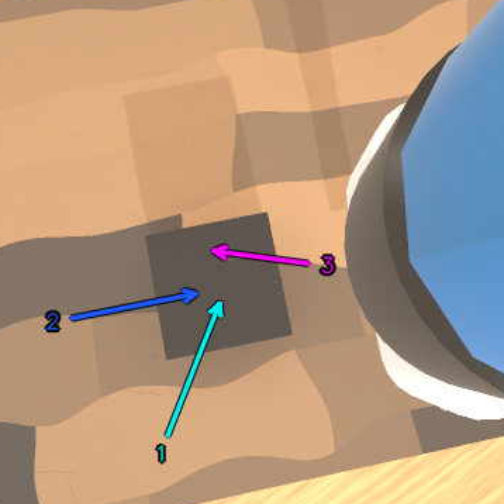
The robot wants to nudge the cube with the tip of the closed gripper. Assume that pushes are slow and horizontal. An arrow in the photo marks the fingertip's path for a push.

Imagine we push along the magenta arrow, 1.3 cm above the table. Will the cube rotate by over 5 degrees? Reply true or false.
true

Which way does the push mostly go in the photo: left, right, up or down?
left
